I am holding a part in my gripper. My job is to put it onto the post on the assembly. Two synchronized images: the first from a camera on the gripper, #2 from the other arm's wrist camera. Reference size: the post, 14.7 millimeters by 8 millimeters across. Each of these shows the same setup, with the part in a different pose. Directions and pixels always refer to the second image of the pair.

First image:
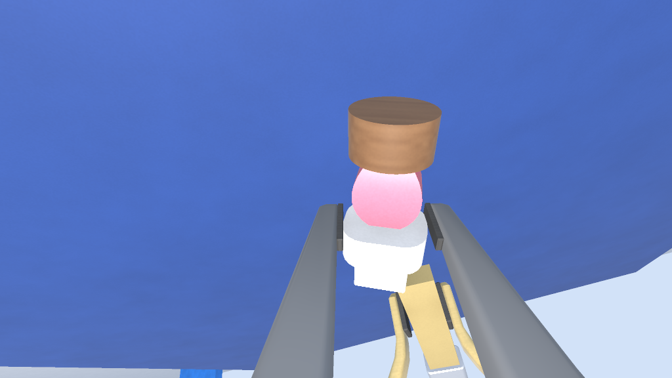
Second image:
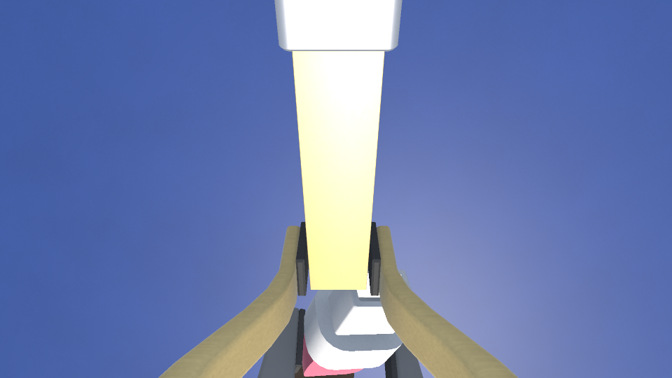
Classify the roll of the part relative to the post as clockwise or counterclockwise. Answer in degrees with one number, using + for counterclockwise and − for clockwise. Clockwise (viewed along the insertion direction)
-11
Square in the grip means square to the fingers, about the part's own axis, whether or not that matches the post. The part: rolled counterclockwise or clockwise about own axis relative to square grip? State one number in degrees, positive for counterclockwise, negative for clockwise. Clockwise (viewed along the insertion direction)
-11
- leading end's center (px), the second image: [381, 287]
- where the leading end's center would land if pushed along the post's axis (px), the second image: [382, 277]
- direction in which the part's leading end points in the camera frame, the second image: [0.33, -0.68, -0.65]
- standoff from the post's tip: 4.3 mm

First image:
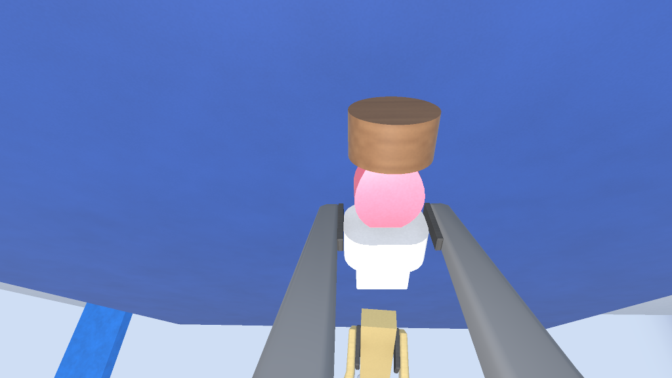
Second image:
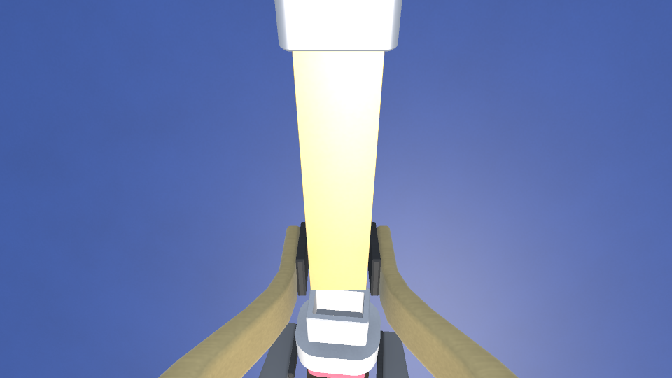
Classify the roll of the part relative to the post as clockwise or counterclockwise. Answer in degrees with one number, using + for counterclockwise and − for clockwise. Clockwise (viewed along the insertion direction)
5
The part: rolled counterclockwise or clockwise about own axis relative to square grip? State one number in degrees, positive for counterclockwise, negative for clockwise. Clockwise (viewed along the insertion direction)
0
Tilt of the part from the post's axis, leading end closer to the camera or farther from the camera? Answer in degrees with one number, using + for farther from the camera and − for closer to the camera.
-2
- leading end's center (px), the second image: [338, 302]
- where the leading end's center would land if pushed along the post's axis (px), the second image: [339, 261]
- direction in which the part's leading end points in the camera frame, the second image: [0.01, -0.70, -0.71]
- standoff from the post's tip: 20.8 mm

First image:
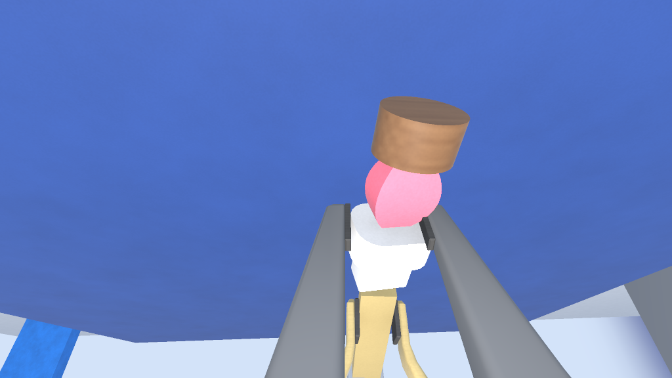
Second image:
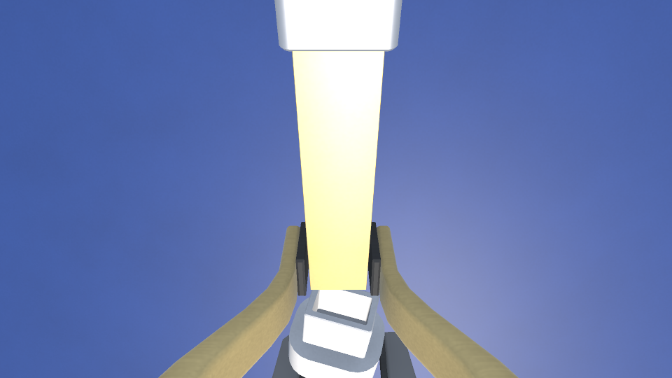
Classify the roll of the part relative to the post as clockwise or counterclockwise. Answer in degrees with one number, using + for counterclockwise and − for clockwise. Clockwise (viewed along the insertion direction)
14
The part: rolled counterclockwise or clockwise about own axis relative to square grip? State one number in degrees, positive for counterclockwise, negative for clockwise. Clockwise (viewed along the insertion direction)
14
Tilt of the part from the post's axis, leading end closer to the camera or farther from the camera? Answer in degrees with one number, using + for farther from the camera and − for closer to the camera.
0
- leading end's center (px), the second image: [342, 304]
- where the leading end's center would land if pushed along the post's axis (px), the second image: [343, 284]
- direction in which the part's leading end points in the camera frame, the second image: [0.09, -0.72, -0.69]
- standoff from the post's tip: 9.7 mm

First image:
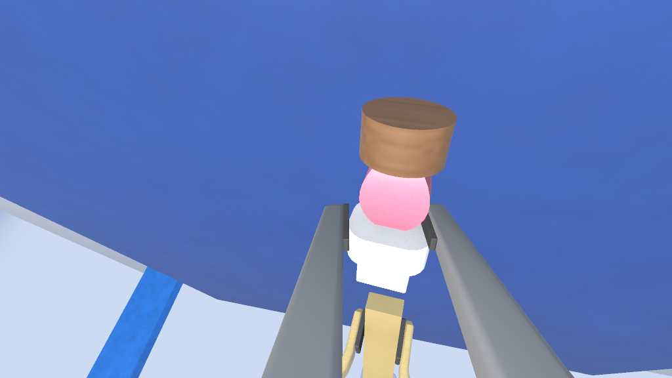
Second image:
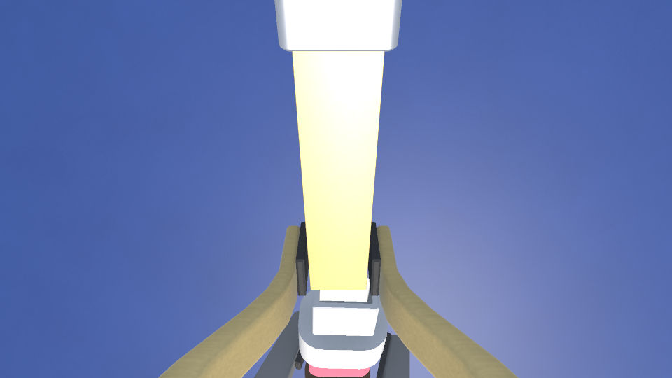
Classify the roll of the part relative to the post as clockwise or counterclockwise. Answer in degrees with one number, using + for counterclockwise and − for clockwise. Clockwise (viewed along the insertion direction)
0
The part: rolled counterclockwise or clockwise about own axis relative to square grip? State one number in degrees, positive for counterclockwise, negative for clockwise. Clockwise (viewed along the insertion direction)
-16
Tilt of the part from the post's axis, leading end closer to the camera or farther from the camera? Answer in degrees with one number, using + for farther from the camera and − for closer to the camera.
0
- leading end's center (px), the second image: [345, 290]
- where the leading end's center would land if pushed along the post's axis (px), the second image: [346, 264]
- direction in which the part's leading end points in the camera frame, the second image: [0.05, -0.73, -0.68]
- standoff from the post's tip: 12.4 mm
